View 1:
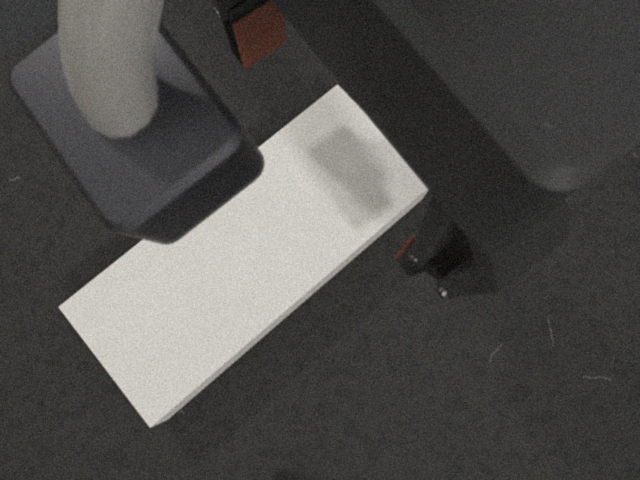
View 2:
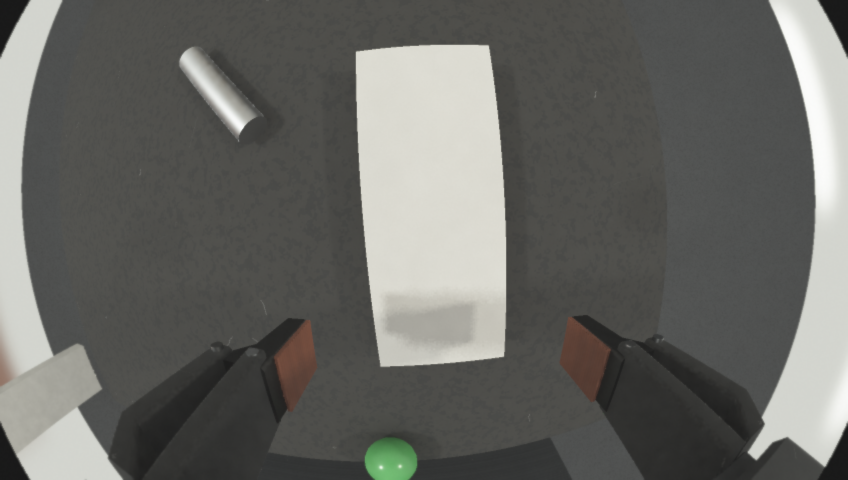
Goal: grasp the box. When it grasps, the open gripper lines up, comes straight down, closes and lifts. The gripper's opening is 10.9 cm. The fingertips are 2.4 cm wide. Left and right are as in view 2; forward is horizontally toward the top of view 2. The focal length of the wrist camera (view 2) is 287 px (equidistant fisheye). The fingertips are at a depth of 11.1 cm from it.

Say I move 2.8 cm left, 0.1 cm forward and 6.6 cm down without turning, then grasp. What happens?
A finger hits the box on the way in.

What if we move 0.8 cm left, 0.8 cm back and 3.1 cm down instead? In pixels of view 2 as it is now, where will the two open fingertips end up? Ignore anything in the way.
(321, 329) and (523, 329)

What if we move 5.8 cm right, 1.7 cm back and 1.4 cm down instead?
(446, 363) and (629, 342)

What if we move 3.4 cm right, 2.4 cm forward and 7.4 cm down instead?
(401, 255) and (561, 254)

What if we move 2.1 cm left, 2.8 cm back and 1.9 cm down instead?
(296, 370) and (502, 374)

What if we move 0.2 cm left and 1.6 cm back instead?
(316, 375) and (554, 371)

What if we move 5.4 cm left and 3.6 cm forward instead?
(203, 260) and (445, 266)

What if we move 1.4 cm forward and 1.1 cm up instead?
(300, 325) and (580, 321)
